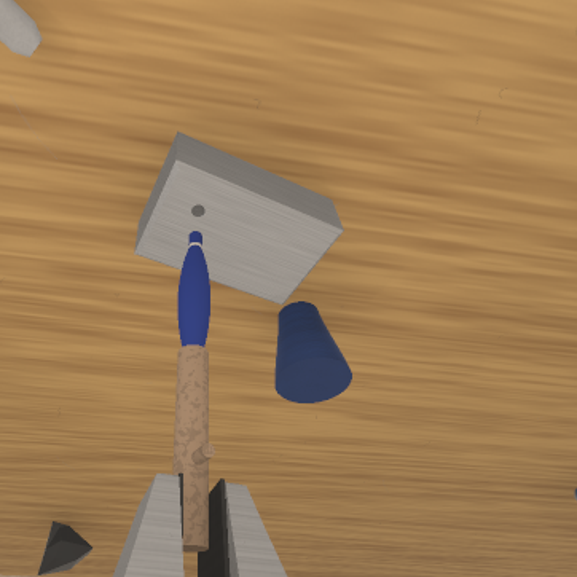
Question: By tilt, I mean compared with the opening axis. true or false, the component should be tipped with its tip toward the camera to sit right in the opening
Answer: false

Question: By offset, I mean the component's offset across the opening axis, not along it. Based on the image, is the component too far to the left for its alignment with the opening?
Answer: Yes
